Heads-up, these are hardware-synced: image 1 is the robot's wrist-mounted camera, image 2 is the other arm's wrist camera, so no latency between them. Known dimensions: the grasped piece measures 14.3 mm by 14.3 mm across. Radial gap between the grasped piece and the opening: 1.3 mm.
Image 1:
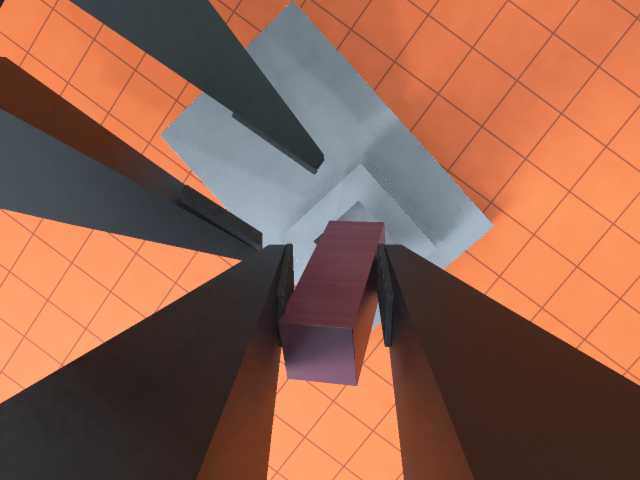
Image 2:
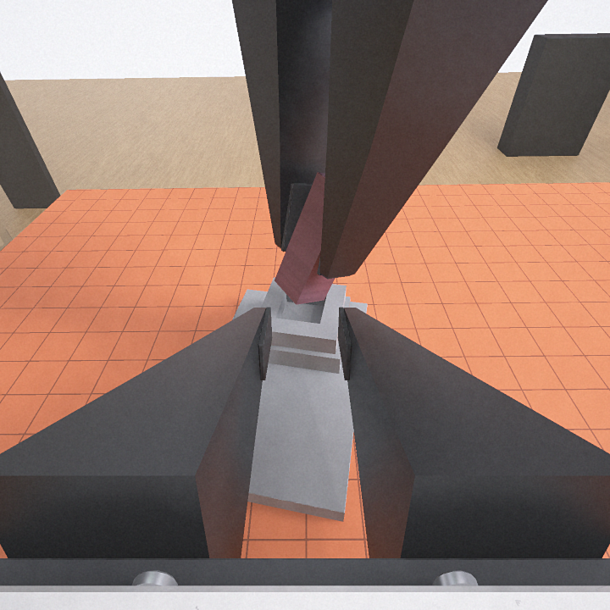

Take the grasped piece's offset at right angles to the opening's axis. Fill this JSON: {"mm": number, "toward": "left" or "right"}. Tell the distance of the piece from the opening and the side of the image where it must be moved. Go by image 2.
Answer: {"mm": 1, "toward": "right"}

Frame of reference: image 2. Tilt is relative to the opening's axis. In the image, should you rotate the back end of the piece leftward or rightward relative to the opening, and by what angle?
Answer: Leftward, 22°

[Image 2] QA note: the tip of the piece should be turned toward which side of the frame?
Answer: Right

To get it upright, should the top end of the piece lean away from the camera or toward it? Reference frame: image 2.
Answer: toward
